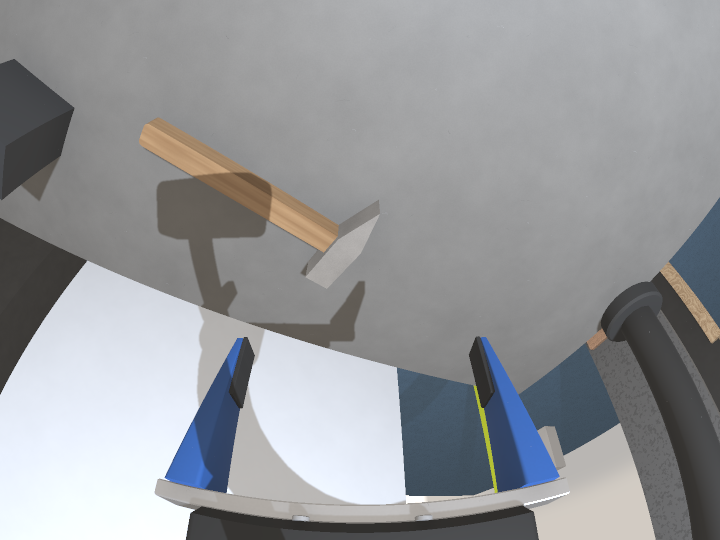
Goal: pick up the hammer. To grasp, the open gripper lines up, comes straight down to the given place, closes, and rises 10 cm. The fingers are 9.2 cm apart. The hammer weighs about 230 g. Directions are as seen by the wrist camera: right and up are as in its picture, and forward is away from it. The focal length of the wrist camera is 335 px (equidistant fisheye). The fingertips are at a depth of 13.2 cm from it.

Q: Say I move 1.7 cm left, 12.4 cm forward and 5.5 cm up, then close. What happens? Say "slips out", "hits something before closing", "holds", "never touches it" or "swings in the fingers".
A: holds

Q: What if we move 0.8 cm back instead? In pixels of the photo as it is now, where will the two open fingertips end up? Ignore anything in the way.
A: (245, 350) and (478, 349)

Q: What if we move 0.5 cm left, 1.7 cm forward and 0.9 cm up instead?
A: (251, 318) and (449, 318)

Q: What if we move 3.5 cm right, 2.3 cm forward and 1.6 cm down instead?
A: (338, 369) and (517, 362)

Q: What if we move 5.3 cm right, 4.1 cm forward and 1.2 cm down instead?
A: (374, 352) and (532, 344)
